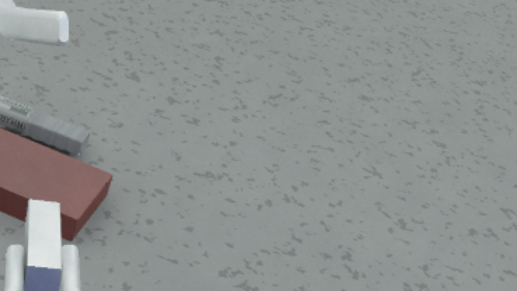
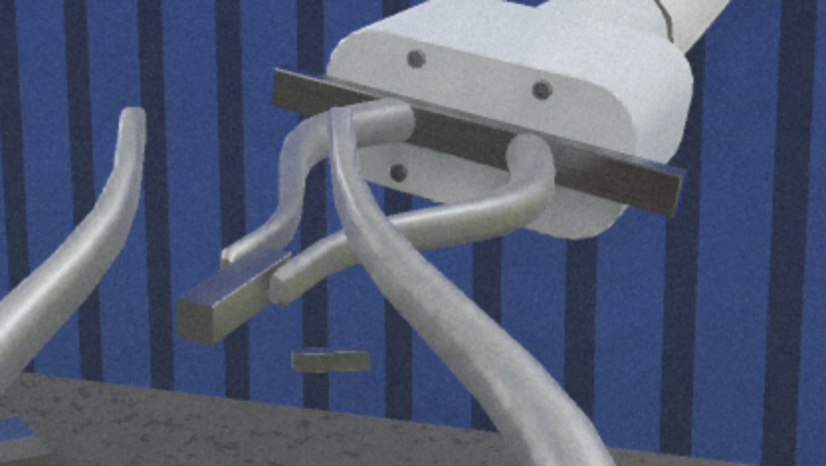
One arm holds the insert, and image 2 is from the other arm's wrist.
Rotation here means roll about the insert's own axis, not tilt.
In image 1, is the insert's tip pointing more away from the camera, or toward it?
away

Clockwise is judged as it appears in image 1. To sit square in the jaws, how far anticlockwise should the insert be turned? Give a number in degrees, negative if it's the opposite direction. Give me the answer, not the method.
7

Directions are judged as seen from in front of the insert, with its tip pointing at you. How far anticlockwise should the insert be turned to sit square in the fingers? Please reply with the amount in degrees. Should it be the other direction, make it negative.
-7
